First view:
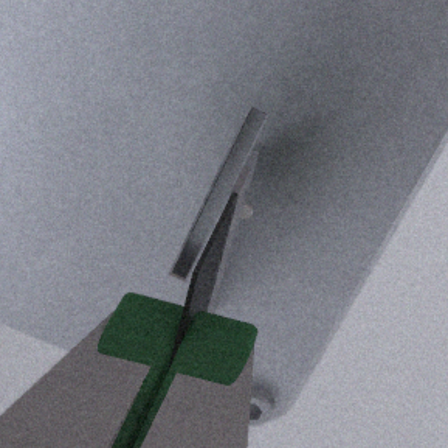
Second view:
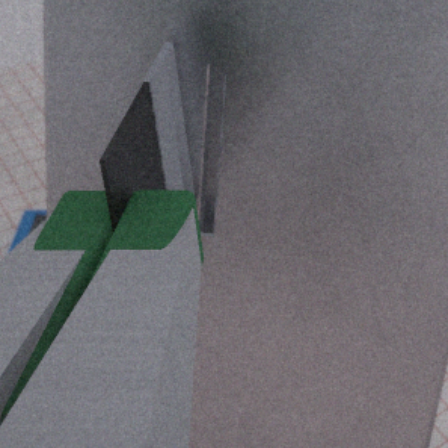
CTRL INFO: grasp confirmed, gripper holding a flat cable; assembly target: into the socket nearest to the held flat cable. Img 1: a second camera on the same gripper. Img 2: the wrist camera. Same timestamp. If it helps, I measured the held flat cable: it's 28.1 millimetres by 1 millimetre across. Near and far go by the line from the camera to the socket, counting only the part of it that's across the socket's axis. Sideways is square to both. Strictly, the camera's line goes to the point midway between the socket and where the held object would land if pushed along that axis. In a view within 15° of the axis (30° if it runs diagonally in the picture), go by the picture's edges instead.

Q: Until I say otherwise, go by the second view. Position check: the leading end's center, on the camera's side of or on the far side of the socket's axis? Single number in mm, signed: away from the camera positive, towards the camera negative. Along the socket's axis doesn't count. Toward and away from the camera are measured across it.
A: -3.1

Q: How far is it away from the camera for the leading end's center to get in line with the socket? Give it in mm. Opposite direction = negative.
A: 3.1

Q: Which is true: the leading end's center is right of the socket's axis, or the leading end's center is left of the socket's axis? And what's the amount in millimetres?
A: Left, 5.1 mm

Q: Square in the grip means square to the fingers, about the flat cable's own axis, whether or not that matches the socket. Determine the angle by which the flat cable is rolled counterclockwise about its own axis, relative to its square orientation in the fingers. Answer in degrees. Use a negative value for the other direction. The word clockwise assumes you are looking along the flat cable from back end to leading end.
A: 0

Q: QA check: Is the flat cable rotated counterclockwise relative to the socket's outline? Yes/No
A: Yes

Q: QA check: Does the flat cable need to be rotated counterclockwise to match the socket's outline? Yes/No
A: No

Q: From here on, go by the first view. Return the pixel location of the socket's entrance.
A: x=216, y=197

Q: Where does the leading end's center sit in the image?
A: x=232, y=236

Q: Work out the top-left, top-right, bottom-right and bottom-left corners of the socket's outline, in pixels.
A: x=250, y=108, x=266, y=115, x=185, y=280, x=170, y=273

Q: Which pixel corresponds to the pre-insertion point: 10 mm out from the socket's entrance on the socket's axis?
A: x=192, y=240

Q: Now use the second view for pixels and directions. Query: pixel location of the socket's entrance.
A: x=211, y=154

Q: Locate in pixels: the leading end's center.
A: x=181, y=129

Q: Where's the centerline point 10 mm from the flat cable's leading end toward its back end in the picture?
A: x=161, y=175

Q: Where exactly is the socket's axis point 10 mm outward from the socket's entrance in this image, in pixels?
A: x=194, y=201

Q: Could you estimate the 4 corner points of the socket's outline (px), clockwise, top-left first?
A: x=209, y=66, x=225, y=68, x=212, y=235, x=198, y=233

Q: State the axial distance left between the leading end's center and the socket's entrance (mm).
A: 0.7 mm

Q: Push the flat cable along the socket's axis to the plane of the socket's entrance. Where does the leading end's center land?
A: x=182, y=126

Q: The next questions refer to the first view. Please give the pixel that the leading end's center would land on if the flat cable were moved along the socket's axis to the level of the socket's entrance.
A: x=233, y=234
